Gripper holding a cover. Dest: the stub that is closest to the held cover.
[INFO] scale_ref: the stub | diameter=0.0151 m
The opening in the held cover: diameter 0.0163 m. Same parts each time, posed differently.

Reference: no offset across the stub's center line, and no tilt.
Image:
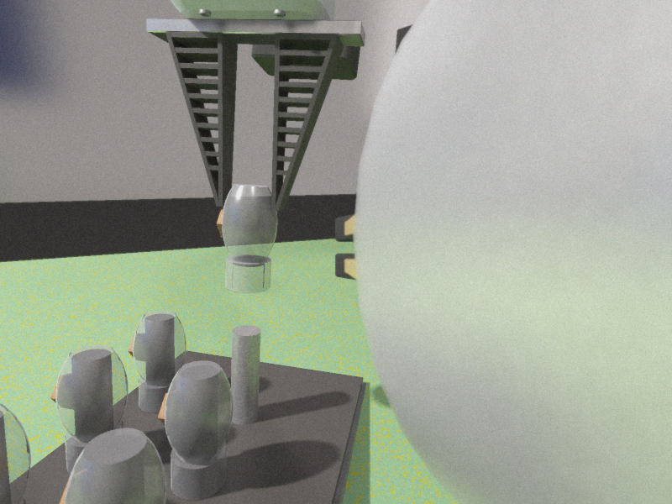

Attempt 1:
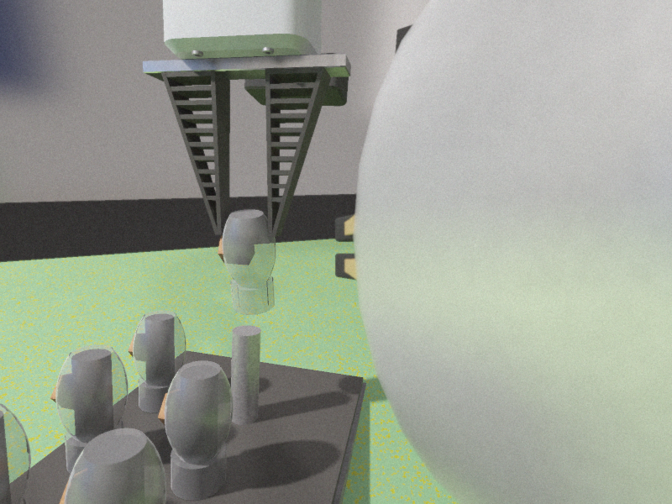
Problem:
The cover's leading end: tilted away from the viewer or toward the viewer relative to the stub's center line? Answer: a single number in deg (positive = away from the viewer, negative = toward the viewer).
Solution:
+10

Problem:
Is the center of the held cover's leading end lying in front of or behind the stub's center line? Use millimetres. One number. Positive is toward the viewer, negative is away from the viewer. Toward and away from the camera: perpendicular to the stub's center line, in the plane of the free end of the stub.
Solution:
-11.4

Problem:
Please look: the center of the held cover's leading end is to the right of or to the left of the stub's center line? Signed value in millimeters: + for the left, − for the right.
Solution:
-3.5
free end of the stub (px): (246, 330)
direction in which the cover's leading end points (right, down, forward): [0.00, 0.93, 0.37]

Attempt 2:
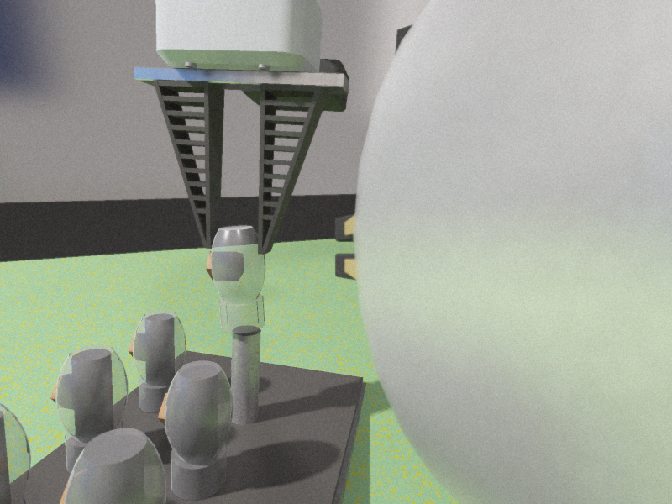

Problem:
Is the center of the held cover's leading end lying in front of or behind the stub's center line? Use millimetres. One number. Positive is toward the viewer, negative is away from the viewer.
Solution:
-0.6

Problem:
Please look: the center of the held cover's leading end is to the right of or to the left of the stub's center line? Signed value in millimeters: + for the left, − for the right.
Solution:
+1.8
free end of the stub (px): (246, 330)
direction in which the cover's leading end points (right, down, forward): [0.03, 0.98, 0.20]

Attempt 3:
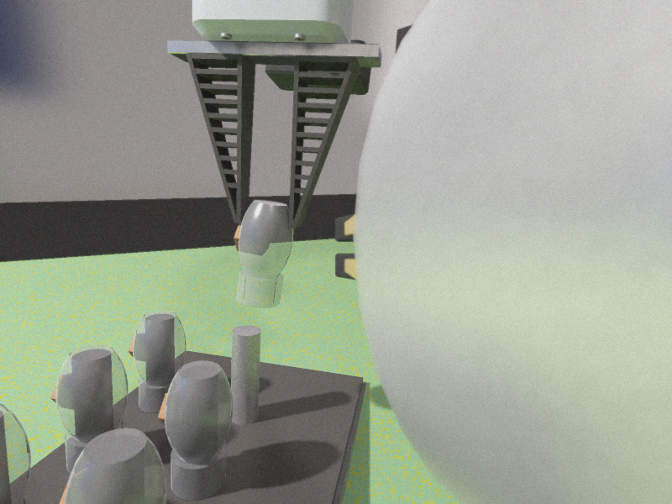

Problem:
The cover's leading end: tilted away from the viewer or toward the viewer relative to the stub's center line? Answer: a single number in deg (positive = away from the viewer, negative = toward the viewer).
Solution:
+2

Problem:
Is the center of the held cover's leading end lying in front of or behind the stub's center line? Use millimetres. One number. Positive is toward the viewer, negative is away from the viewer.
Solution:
-1.9

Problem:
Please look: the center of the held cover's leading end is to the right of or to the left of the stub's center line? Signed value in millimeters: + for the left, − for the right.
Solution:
-5.6
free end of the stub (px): (246, 330)
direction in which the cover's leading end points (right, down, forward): [-0.16, 0.97, 0.20]

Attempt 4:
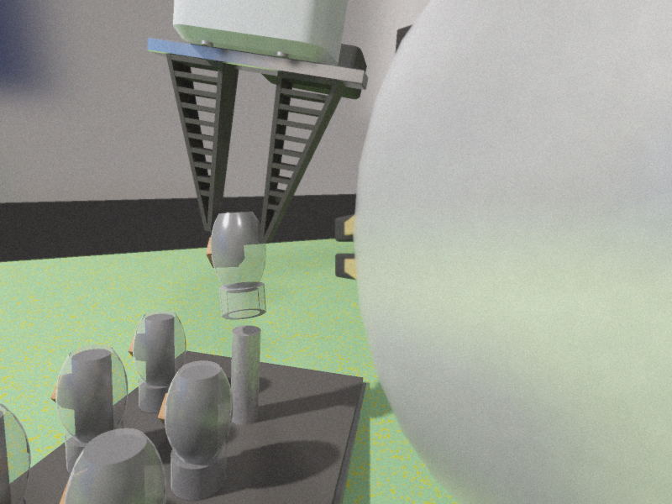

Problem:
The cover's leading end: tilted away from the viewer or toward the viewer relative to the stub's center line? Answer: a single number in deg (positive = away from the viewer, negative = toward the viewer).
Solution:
-7

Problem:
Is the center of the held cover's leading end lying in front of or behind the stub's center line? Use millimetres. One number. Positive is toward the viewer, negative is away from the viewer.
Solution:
+3.1

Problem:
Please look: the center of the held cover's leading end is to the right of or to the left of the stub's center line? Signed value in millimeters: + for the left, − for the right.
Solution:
+1.5
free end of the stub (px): (246, 330)
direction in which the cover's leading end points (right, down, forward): [0.06, 0.99, 0.10]

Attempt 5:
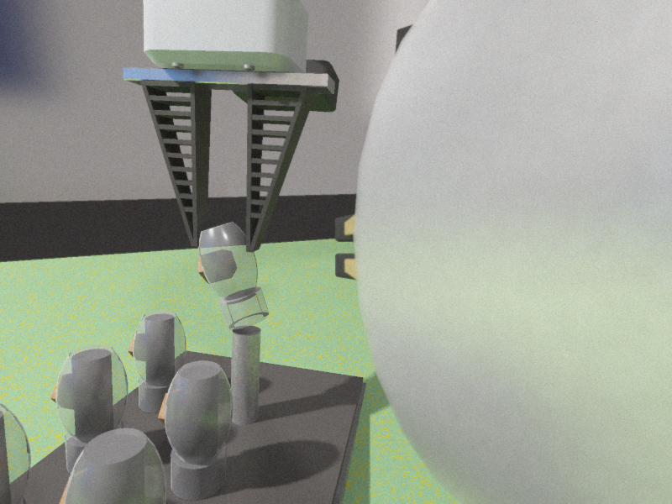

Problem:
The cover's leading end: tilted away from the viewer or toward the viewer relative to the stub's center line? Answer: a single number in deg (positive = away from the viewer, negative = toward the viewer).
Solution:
-5

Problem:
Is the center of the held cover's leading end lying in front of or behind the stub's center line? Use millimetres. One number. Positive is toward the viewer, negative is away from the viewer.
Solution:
-1.6

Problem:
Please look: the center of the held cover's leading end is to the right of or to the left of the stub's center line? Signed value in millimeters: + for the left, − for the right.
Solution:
-1.0
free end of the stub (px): (246, 330)
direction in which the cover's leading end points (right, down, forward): [0.28, 0.95, 0.16]

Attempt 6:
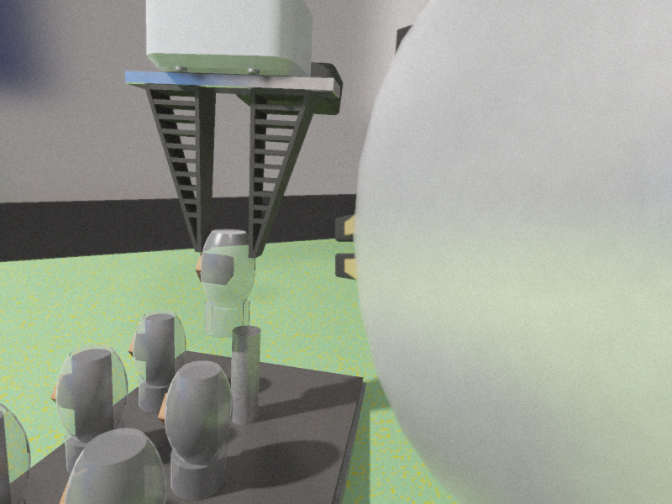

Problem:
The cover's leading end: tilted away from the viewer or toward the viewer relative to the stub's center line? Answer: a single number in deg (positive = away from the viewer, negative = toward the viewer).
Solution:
0

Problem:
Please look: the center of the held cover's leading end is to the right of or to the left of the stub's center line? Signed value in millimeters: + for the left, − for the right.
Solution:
+10.1
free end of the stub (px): (246, 330)
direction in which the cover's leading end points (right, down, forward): [-0.07, 0.98, 0.19]

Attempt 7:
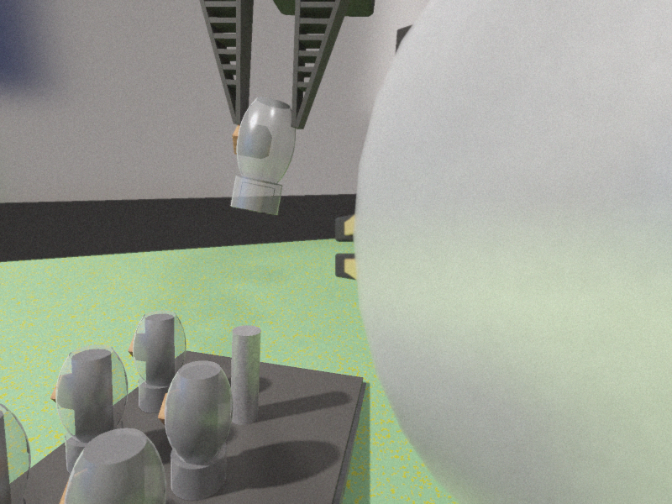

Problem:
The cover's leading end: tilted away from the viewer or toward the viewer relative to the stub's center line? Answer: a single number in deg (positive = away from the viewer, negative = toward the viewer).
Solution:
-4

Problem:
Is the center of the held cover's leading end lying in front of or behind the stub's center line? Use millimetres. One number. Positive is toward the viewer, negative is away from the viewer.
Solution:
+5.6

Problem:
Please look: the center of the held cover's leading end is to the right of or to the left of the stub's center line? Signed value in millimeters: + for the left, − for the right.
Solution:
-1.9
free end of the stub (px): (246, 330)
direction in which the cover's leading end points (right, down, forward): [-0.19, 0.98, 0.08]
